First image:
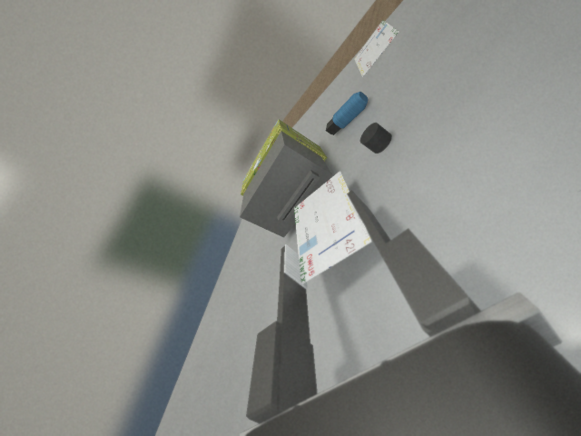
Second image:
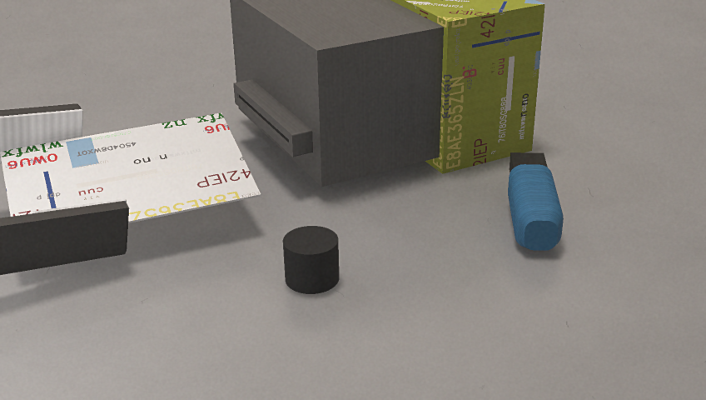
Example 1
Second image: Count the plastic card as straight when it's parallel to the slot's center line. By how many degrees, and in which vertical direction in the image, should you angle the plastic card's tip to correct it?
1.9° up
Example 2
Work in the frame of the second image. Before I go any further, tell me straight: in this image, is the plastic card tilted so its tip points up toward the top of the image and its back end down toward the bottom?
No
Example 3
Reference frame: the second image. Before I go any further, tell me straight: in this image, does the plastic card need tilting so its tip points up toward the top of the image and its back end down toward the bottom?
Yes
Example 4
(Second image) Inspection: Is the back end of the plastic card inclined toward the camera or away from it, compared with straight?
The back end is inclined 5.5° away from the camera.
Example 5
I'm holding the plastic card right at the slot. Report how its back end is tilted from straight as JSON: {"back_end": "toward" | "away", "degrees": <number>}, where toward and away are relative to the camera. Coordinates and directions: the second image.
{"back_end": "away", "degrees": 5.5}
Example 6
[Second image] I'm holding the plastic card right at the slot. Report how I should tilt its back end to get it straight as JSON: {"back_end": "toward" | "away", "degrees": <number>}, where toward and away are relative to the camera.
{"back_end": "toward", "degrees": 5.5}
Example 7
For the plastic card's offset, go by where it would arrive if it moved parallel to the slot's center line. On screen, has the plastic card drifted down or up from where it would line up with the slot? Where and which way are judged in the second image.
Down
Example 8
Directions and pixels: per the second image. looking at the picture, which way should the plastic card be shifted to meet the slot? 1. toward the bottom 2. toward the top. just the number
2
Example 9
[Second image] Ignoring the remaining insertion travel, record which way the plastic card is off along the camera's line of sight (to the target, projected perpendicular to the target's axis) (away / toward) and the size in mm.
Toward, 21.3 mm
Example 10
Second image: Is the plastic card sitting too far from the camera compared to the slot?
No
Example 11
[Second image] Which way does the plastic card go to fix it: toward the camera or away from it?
Away from the camera, 21.3 mm.
